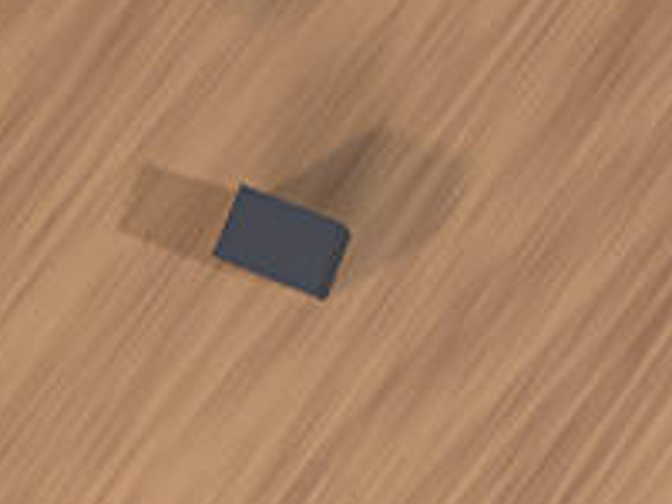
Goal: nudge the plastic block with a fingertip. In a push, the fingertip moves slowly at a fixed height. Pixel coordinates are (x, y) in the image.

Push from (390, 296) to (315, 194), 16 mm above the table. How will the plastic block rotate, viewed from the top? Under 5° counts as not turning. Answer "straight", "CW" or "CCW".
CCW
